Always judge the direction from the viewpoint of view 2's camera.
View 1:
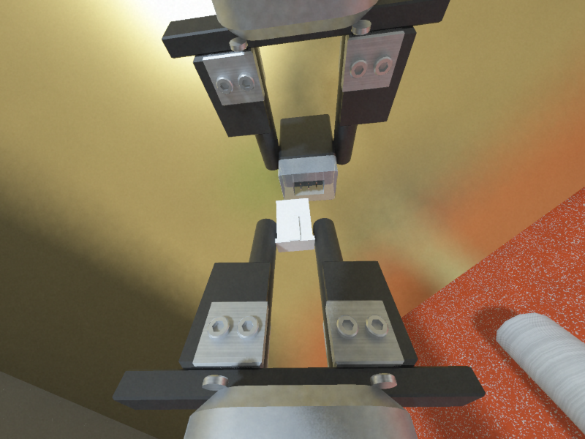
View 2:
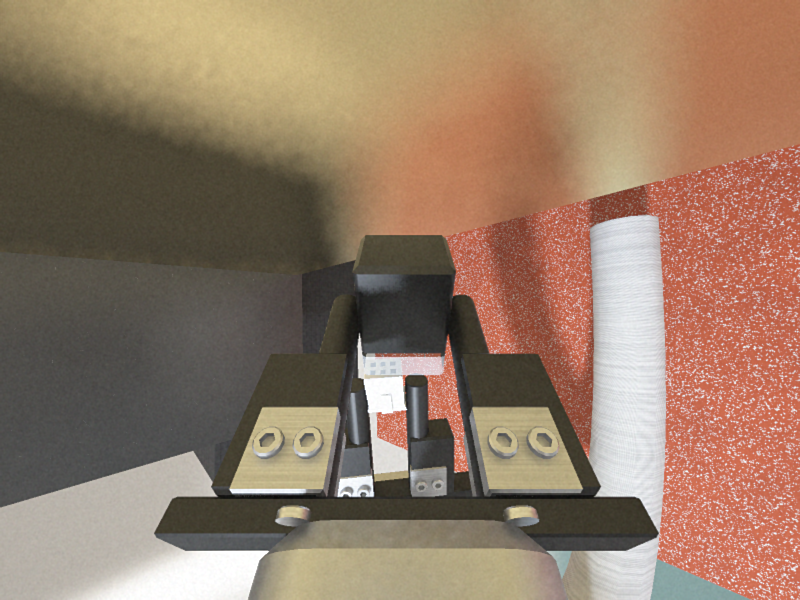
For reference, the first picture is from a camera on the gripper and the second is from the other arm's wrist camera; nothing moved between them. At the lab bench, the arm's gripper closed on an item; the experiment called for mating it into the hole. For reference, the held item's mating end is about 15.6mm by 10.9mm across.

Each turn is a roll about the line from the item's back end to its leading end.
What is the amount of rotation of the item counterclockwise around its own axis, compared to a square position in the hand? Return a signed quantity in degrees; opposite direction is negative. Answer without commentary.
-3

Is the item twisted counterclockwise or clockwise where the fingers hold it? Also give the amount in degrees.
clockwise, 3 degrees
